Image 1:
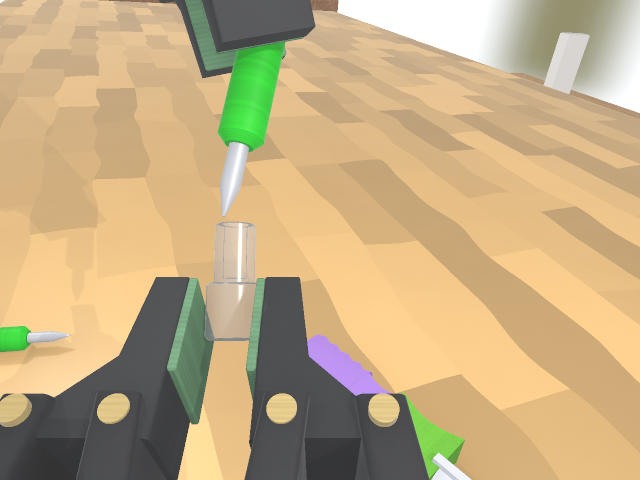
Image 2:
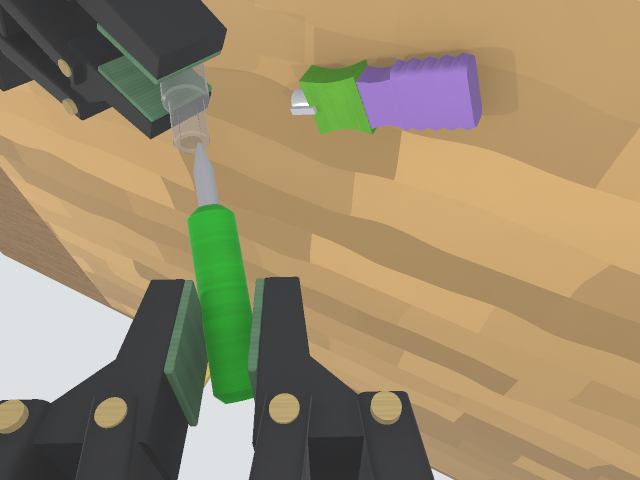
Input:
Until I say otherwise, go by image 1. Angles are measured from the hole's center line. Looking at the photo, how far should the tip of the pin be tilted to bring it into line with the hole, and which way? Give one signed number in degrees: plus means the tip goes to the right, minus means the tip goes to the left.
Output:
10°
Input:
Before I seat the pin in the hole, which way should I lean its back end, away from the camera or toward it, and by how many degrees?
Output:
Toward the camera, by 2 degrees.
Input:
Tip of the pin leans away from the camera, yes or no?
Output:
No
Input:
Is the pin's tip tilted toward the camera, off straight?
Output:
Yes.
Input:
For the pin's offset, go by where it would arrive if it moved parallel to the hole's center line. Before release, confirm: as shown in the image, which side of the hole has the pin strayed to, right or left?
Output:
Left
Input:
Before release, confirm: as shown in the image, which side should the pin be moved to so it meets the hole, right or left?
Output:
Right
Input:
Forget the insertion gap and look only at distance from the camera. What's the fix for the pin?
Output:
Move it toward the camera.
